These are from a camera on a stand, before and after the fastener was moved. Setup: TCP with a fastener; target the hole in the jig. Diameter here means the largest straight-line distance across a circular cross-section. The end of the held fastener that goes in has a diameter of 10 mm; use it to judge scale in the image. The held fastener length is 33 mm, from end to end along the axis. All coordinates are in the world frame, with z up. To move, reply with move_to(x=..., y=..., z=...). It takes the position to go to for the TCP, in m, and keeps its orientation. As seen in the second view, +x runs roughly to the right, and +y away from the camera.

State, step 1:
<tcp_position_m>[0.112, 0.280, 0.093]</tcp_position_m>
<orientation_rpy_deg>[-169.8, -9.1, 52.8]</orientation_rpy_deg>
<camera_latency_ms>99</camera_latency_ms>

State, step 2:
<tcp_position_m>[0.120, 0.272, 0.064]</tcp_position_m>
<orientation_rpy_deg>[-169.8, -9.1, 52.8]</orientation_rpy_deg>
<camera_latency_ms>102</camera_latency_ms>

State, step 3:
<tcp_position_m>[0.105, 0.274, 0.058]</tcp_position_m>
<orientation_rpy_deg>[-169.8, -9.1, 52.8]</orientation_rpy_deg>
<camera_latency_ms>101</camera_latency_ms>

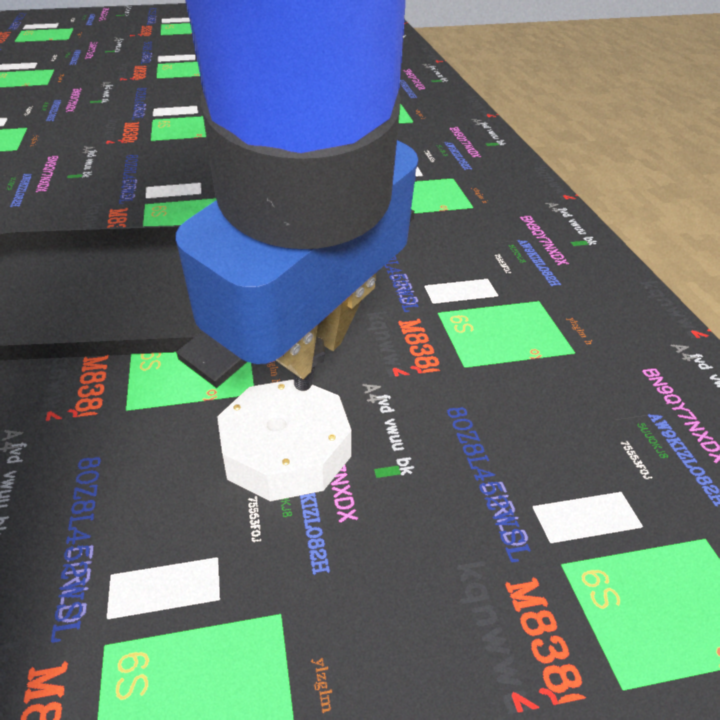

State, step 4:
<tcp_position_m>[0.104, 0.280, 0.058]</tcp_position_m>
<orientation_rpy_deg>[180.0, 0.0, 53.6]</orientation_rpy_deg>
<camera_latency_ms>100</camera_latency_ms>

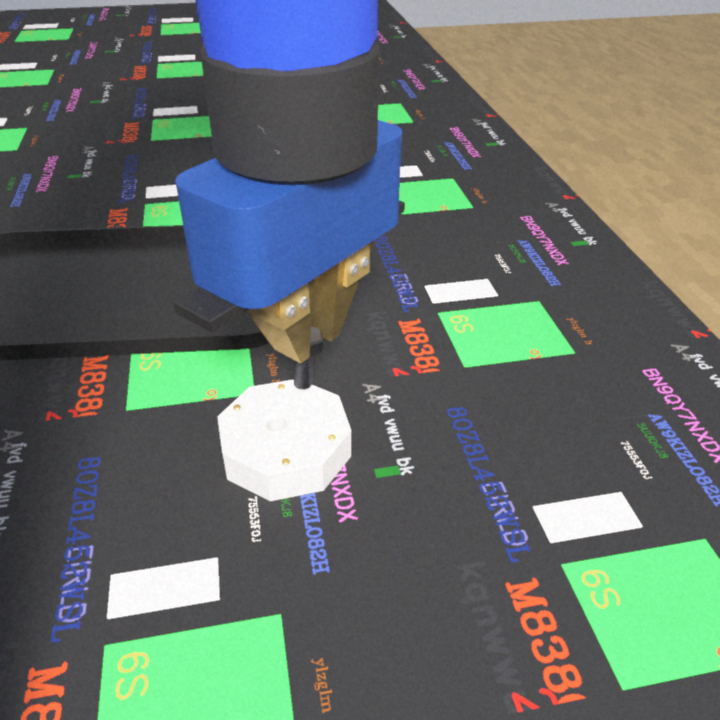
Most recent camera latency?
100 ms

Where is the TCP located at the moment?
[0.104, 0.280, 0.058]

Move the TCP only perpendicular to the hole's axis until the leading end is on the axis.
move_to(x=0.091, y=0.263, z=0.058)
